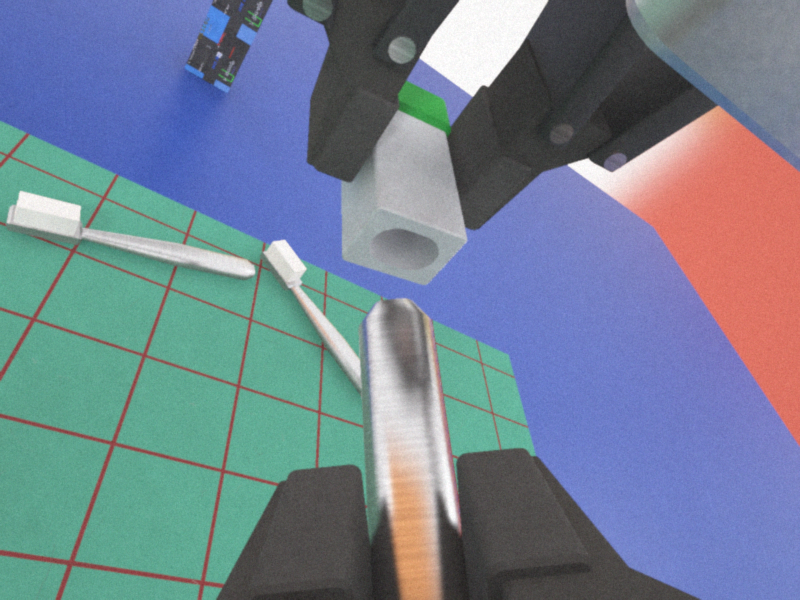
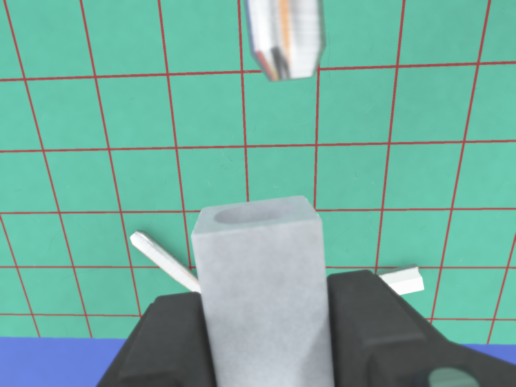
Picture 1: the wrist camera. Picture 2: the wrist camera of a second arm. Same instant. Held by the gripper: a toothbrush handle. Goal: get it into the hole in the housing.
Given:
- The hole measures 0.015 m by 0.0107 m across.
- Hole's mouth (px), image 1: (404, 250)
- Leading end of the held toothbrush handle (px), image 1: (393, 307)
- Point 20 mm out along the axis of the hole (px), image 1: (412, 330)
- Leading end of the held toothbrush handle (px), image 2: (291, 79)
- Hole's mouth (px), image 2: (254, 212)
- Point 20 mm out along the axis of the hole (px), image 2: (240, 98)
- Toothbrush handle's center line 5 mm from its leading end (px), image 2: (288, 43)
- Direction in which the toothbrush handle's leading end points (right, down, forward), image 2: [0.13, 0.96, 0.24]
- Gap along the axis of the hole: 21.7 mm
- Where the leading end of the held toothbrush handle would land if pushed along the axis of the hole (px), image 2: (304, 217)
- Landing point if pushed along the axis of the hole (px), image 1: (386, 217)
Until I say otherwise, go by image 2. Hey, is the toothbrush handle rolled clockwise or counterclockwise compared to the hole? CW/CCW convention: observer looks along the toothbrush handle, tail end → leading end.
Counterclockwise
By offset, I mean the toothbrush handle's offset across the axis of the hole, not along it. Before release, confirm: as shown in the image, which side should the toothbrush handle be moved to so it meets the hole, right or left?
Left
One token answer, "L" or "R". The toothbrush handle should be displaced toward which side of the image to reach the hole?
L
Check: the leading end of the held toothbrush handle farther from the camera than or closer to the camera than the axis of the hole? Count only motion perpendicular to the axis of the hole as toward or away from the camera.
Closer
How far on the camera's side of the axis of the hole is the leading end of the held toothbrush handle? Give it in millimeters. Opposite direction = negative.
6.0
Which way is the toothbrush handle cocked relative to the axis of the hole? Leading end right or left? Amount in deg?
Right, 1°
